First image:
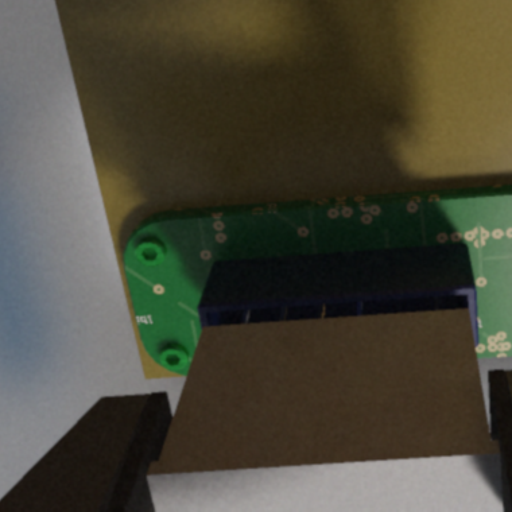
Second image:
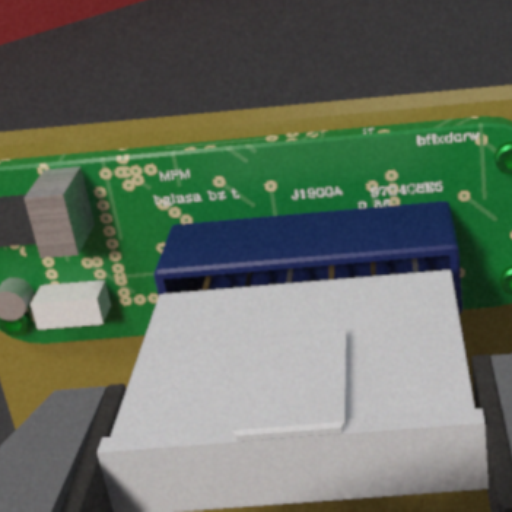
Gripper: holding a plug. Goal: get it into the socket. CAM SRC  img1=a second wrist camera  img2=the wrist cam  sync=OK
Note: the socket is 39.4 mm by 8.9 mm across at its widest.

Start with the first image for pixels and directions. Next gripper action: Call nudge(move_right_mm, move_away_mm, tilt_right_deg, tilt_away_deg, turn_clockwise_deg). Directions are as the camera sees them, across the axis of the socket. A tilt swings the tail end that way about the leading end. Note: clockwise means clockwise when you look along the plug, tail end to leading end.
nudge(0.0, 0.0, 0, 0, 0)

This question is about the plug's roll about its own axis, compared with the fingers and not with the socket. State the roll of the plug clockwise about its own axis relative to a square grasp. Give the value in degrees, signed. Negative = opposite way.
0.0

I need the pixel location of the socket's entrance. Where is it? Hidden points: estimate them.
(339, 327)

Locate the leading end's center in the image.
(338, 340)

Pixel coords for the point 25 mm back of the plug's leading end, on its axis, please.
(327, 474)

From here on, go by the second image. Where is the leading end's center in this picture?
(308, 307)

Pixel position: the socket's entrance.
(309, 294)

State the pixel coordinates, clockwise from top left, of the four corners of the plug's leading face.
(160, 293), (450, 268), (454, 321), (171, 344)

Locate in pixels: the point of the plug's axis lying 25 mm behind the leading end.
(296, 449)

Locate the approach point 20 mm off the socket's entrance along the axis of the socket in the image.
(300, 397)

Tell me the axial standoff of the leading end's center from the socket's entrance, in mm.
3.0 mm

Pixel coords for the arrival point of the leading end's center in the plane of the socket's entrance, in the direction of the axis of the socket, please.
(309, 294)

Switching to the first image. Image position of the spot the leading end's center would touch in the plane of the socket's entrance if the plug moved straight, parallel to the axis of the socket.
(339, 327)
